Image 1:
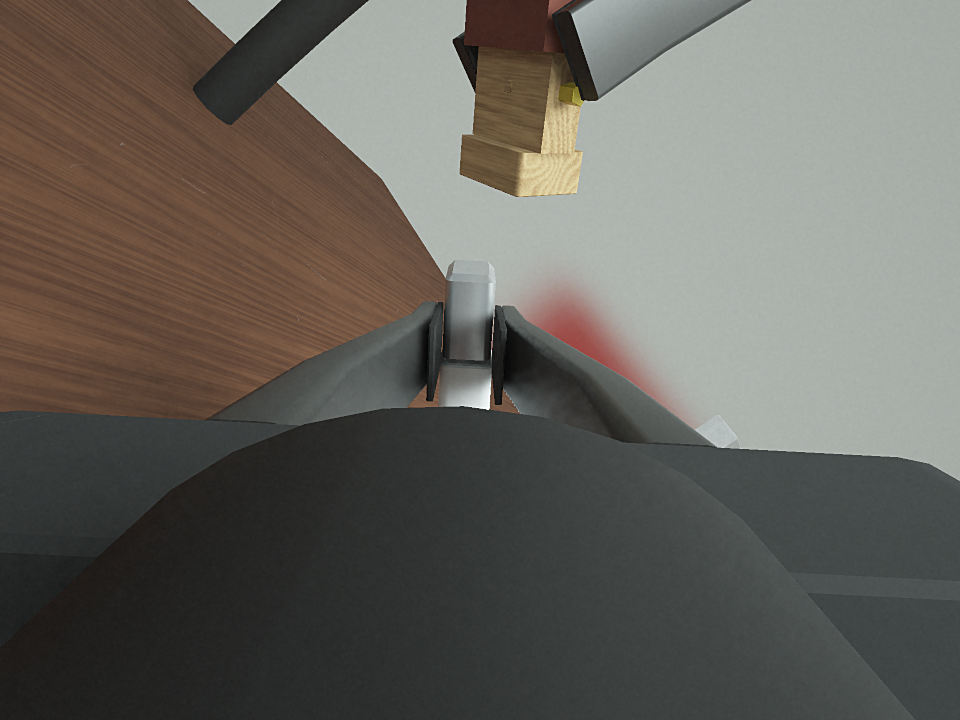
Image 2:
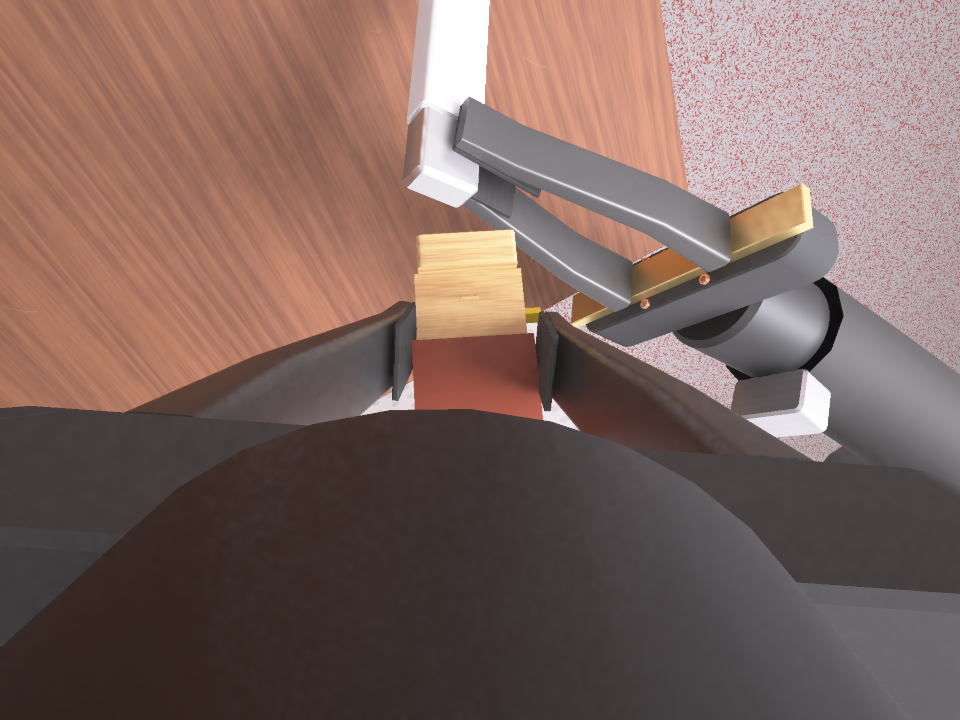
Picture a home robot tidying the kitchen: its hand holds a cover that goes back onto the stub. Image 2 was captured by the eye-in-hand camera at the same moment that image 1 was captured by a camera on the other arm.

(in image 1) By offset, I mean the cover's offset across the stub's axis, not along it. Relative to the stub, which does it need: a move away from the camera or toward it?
away
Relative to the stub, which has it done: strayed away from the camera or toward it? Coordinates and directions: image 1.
toward
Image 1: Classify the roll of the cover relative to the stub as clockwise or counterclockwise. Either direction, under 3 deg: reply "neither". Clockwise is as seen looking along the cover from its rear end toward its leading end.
Counterclockwise
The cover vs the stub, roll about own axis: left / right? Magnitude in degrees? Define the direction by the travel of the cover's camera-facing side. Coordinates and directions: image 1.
Right, 32 deg
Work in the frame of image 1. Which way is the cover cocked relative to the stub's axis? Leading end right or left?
Left
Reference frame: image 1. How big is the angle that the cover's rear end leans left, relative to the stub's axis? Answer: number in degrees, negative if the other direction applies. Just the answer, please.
-2
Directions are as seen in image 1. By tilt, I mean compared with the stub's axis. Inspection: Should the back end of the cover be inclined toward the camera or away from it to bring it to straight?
The back end should be inclined 7° away from the camera.
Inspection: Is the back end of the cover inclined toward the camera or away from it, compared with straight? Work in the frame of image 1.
The back end is inclined 7° toward the camera.
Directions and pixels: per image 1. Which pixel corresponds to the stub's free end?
(471, 267)
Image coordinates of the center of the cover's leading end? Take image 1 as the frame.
(515, 183)
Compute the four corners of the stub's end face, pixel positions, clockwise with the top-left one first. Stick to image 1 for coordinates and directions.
(454, 259), (488, 261), (489, 275), (452, 273)
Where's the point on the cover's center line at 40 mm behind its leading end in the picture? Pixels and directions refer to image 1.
(532, 29)
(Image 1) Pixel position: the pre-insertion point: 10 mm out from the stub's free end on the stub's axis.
(473, 235)
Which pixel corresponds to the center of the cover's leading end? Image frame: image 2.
(465, 247)
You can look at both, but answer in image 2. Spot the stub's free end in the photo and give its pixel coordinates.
(439, 191)
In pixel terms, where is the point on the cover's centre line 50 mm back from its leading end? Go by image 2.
(475, 392)
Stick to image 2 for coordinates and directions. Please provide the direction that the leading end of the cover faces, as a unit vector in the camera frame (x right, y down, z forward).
[-0.07, -0.95, 0.29]
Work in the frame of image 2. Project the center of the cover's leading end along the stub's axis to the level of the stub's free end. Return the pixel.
(469, 180)
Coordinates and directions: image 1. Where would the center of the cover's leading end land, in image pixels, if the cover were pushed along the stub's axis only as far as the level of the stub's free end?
(509, 272)
